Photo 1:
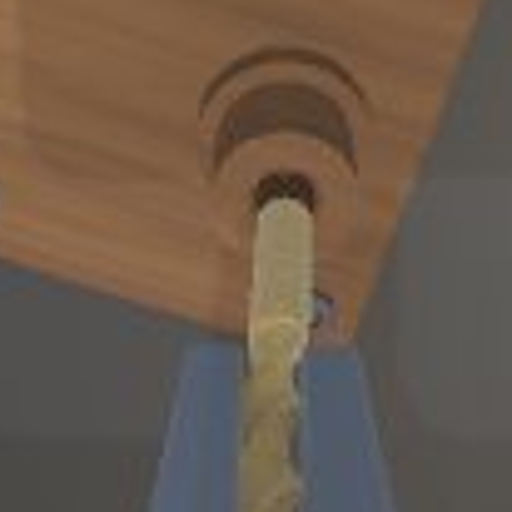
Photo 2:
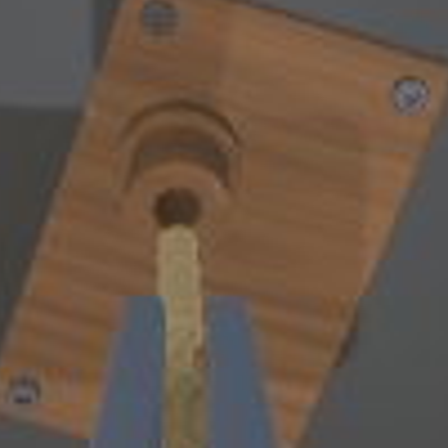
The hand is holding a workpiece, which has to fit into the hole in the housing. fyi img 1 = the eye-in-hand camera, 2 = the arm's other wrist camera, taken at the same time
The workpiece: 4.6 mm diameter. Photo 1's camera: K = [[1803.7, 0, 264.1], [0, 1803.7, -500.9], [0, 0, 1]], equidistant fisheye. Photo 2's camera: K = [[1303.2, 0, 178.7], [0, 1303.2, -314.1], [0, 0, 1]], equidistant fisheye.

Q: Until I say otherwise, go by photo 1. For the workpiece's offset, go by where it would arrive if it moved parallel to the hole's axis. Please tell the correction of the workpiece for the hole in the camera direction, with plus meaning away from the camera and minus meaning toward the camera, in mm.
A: +1.1 mm
